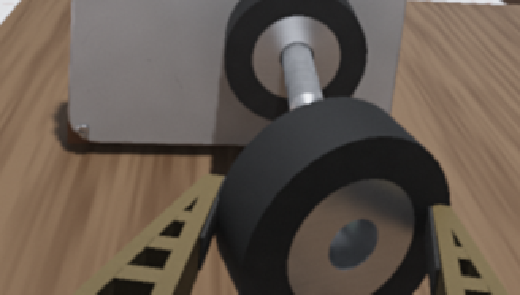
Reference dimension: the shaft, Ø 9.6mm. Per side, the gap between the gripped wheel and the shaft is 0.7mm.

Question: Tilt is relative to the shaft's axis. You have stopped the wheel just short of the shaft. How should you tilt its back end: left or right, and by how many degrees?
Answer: Left, 18°
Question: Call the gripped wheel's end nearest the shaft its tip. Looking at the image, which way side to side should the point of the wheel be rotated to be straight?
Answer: Right
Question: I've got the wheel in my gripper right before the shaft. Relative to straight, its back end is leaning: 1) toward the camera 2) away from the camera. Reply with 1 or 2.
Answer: 2
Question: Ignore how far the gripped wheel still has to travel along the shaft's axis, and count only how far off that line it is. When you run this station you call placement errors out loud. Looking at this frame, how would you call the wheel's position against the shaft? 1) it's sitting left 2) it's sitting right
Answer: 1
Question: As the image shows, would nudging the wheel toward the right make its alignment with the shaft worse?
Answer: No
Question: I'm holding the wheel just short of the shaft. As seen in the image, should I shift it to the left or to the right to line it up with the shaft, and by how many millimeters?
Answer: To the right, 1.8 mm
